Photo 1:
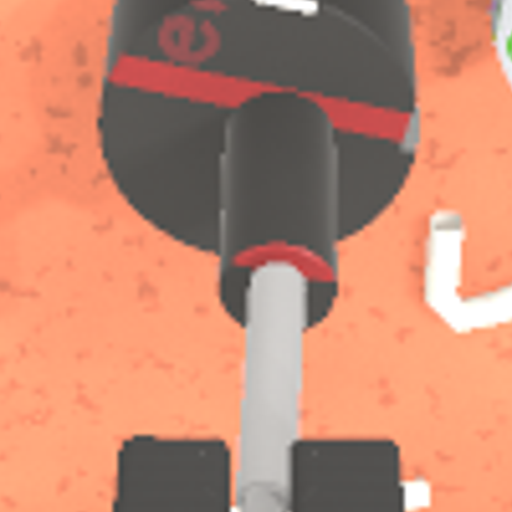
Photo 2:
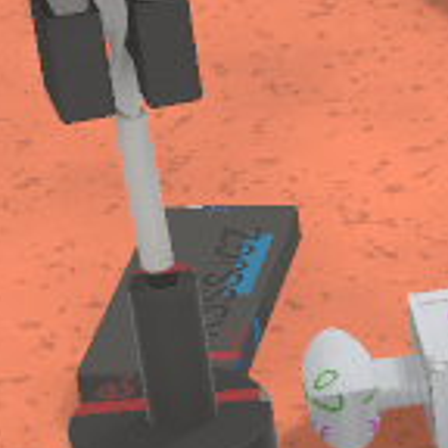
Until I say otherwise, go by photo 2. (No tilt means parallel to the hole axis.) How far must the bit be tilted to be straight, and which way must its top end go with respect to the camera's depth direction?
2 degrees, top end away from the camera
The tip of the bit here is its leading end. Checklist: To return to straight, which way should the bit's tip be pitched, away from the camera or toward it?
The tip should be pitched 2° toward the camera.
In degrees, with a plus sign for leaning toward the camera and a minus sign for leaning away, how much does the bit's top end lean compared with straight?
+2°
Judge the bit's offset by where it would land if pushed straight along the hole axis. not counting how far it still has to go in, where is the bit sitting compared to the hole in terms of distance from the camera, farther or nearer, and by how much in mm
farther, 2.9 mm
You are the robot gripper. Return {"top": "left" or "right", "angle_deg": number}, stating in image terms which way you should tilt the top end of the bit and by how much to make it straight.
{"top": "right", "angle_deg": 2}
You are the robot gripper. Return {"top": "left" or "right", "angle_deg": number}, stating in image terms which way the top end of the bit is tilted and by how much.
{"top": "left", "angle_deg": 2}
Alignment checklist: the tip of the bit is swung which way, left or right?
right
